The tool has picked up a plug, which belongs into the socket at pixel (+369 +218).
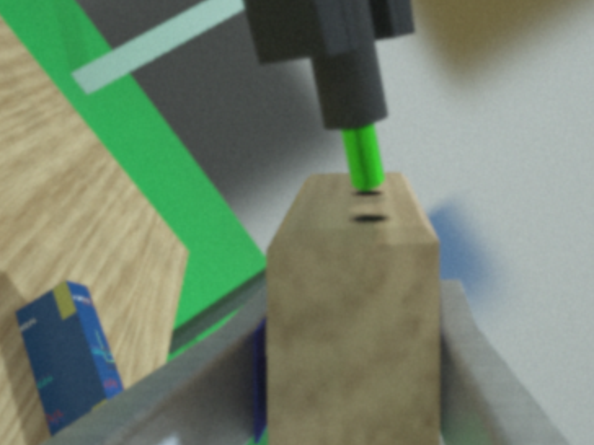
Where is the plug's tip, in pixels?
(369, 186)
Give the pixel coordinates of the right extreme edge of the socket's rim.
(386, 218)
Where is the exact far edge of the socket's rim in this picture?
(369, 214)
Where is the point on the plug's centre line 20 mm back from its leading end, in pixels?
(345, 65)
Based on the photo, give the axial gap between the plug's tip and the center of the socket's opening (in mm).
7.3 mm
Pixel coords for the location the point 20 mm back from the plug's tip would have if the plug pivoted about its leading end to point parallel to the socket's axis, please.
(368, 63)
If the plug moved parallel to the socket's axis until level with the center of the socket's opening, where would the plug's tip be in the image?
(369, 230)
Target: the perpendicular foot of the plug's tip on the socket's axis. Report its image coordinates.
(369, 178)
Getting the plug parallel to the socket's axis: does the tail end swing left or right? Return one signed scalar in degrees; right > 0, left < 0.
10
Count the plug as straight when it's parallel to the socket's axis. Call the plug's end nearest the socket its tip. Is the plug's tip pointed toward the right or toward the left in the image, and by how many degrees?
Toward the right, 10°
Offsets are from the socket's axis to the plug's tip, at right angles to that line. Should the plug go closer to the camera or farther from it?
Farther
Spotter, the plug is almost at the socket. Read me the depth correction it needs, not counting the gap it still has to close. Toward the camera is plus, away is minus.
-8.0 mm
